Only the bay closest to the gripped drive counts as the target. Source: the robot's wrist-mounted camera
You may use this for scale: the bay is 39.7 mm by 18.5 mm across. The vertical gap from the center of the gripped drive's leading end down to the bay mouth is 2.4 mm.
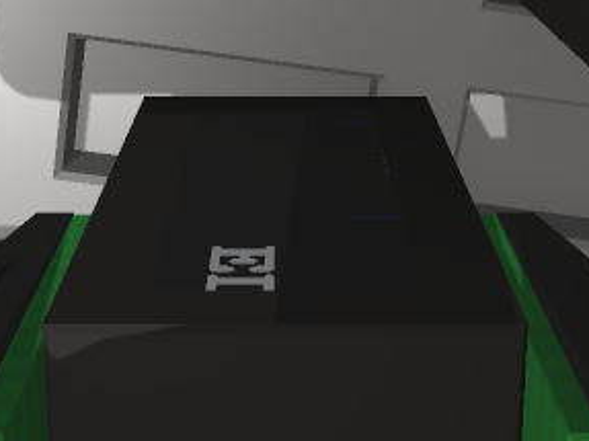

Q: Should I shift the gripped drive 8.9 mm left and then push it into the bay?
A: No. Twist the gripped drive 8.1 degrees clockwise, as seen from its back end. Then make that move, and slide it straight in.
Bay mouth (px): (218, 128)
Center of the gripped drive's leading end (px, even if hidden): (285, 149)
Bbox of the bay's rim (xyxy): [60, 39, 379, 213]
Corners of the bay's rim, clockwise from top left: (74, 39), (379, 81), (357, 213), (60, 173)
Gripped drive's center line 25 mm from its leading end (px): (285, 246)
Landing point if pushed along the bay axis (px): (285, 141)
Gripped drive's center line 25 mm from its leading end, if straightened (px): (285, 246)
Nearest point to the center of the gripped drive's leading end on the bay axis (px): (217, 135)
